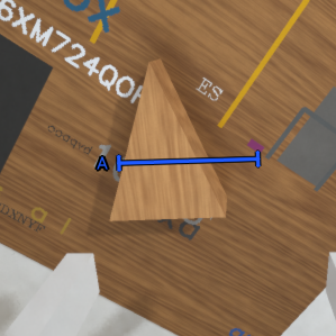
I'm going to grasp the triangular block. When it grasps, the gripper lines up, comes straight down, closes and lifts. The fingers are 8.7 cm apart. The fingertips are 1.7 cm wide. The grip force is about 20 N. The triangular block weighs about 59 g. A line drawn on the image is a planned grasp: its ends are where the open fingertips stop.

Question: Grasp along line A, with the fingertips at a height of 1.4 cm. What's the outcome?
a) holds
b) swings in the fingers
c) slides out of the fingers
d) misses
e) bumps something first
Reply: a
